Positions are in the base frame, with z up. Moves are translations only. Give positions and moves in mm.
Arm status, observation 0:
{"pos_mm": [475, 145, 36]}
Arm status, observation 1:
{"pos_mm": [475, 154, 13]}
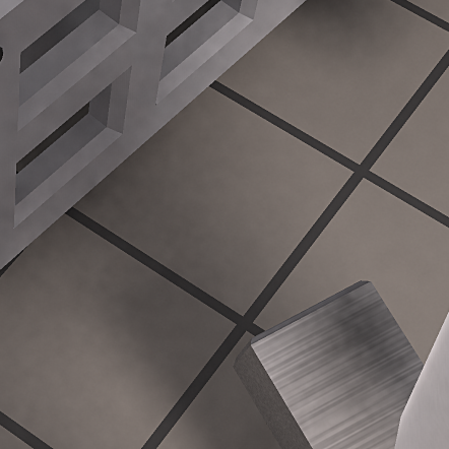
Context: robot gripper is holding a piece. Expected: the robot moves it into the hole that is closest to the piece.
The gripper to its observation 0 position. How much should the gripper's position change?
[0, -9, 23]

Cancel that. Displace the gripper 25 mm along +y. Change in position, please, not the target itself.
[0, 25, 0]
